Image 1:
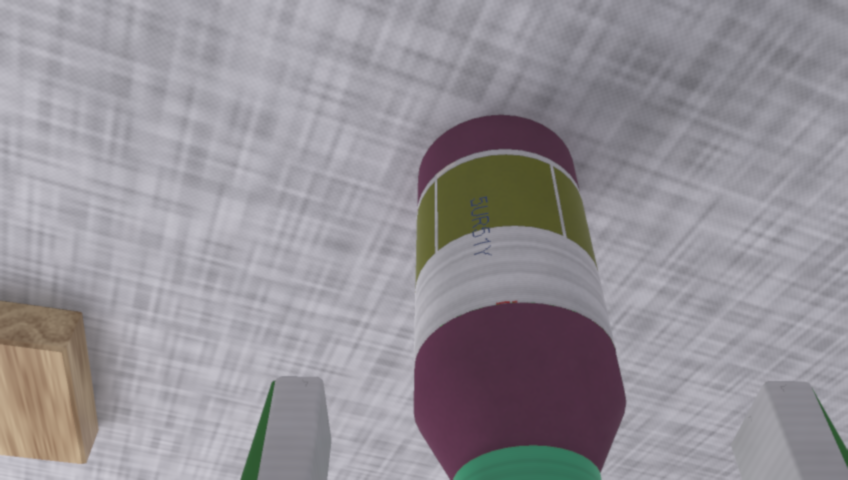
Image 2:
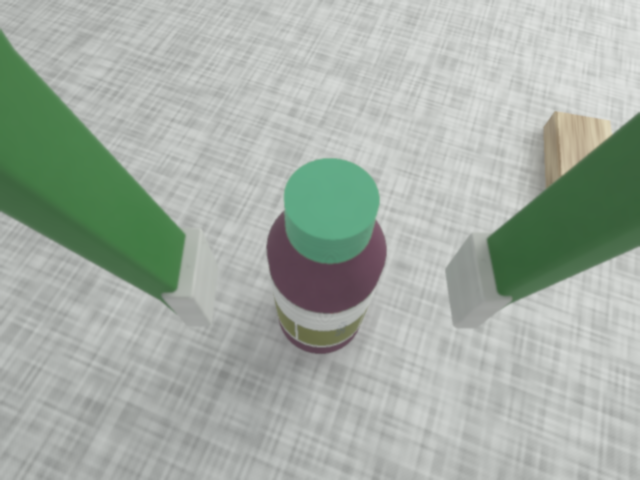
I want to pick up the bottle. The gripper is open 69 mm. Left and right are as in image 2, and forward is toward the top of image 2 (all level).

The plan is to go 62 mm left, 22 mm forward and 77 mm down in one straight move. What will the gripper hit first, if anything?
The bottle
